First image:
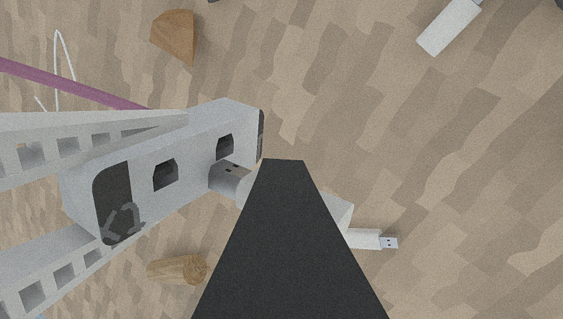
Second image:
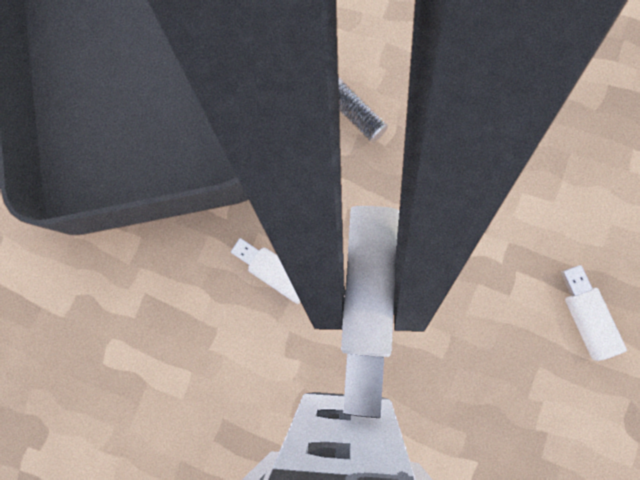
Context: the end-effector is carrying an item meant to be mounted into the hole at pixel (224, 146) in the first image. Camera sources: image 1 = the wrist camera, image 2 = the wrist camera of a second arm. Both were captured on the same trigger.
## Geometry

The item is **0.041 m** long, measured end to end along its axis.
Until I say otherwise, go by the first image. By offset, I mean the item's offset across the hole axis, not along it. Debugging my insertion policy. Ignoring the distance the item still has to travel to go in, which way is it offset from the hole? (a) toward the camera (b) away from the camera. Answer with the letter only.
a
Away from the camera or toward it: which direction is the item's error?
Toward the camera.
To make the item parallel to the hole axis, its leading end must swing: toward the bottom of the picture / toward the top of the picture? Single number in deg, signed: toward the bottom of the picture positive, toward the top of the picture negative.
-2
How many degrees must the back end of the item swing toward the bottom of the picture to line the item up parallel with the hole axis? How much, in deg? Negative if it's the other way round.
2
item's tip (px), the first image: [216, 172]
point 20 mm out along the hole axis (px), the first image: [277, 168]
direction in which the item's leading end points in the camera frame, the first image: [-0.86, -0.33, 0.40]
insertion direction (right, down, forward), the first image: [-0.82, -0.33, 0.47]
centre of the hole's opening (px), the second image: [333, 414]
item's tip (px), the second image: [361, 413]
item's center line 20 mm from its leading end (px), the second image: [368, 314]
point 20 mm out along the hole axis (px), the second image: [338, 320]
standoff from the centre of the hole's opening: 0.0021 m
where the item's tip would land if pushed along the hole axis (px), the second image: [361, 423]
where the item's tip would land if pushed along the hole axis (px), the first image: [211, 169]
